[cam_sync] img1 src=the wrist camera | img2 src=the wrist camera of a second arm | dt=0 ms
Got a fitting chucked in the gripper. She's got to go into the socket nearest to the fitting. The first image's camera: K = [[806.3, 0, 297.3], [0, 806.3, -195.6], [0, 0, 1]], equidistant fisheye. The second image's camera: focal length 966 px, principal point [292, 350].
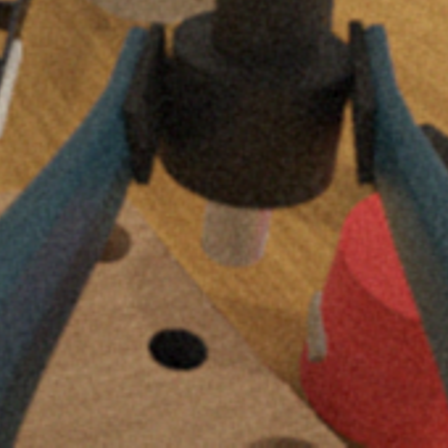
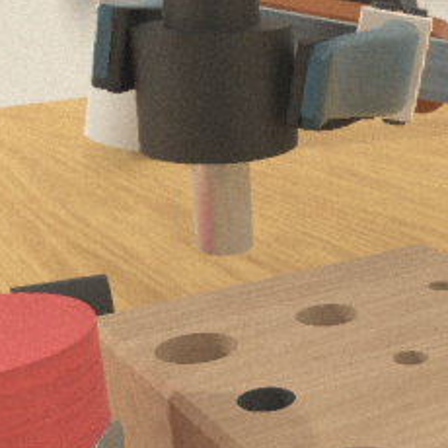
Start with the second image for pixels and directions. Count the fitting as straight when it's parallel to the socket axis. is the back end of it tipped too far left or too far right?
right

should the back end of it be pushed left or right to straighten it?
left

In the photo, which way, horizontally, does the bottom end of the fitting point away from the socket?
Left

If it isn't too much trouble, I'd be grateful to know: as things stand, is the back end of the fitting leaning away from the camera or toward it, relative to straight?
Toward

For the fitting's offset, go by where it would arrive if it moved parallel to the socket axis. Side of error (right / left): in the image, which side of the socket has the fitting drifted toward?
Left

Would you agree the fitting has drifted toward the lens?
No
